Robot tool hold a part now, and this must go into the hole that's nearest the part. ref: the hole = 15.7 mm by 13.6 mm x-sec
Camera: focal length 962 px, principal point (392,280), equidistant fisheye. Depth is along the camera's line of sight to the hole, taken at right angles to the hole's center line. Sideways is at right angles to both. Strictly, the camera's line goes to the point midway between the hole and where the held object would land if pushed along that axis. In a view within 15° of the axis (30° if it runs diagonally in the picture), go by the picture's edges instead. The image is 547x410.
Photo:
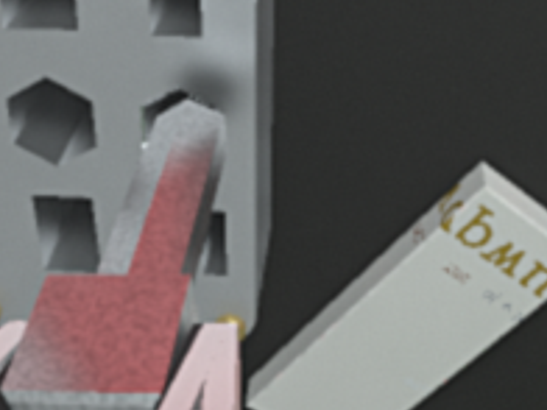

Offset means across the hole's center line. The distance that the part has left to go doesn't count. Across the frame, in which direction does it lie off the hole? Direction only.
right

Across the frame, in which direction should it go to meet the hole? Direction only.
left

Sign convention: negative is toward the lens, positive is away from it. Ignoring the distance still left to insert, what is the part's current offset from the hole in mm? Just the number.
-4.7

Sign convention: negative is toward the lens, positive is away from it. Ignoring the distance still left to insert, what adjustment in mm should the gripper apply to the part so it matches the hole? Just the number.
4.7

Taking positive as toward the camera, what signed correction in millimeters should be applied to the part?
-4.7 mm

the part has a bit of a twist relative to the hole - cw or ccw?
ccw

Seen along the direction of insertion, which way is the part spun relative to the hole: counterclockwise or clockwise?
It's spun counterclockwise.
